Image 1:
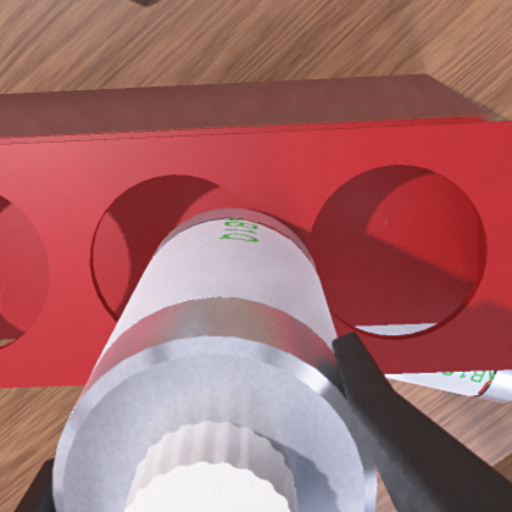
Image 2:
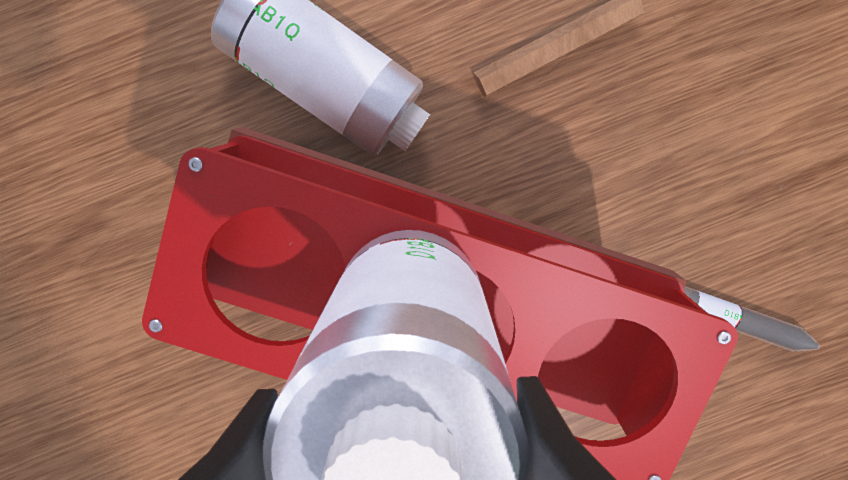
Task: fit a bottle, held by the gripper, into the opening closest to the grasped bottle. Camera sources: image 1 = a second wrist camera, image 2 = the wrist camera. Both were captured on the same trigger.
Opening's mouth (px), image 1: (177, 262)
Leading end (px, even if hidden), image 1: (232, 292)
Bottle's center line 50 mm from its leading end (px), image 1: (226, 356)
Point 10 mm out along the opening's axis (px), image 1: (173, 270)
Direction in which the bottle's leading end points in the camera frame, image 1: [0.01, -0.20, 0.98]
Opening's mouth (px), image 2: (443, 332)
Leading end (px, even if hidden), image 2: (410, 299)
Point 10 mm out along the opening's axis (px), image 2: (444, 343)
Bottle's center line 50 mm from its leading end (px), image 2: (405, 352)
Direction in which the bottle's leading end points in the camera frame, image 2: [0.01, -0.20, 0.98]
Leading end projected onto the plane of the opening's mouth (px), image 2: (410, 297)
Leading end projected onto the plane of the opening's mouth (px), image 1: (232, 290)
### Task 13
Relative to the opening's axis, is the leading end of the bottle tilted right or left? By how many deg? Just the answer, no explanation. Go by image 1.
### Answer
Left, 1°
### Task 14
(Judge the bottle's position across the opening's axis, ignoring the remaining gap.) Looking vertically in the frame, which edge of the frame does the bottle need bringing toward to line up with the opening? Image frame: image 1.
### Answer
The top edge
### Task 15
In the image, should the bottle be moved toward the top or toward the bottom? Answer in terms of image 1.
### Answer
Top
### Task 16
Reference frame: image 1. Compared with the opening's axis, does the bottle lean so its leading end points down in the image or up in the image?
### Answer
Up
